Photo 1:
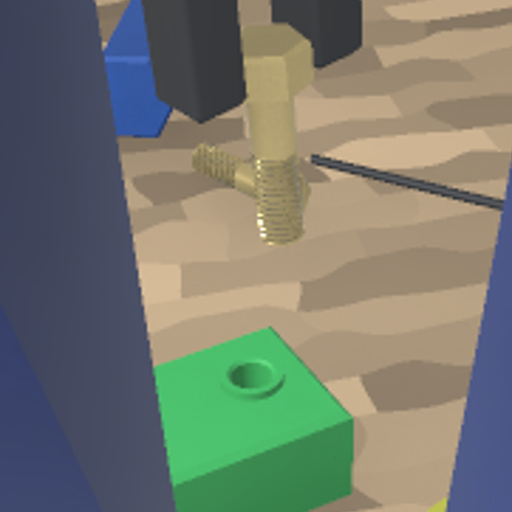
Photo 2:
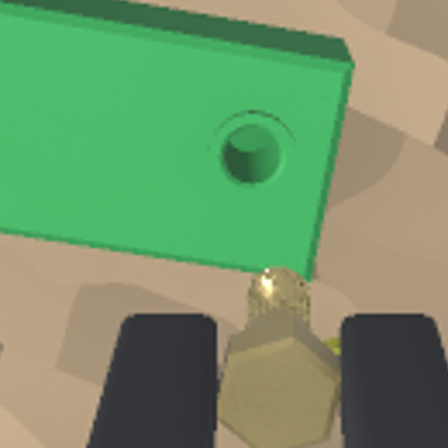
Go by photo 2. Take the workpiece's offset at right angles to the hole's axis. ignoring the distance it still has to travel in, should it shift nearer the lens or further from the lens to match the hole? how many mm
nearer the lens, 9 mm

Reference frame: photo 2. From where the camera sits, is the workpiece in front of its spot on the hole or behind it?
behind

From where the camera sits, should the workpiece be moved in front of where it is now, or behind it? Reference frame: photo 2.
in front

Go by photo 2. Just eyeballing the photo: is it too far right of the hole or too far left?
It's too far right.

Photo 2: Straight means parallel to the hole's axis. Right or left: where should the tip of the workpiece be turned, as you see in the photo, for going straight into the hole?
left

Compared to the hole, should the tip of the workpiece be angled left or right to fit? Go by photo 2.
Left.

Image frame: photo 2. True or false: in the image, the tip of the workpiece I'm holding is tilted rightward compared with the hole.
True
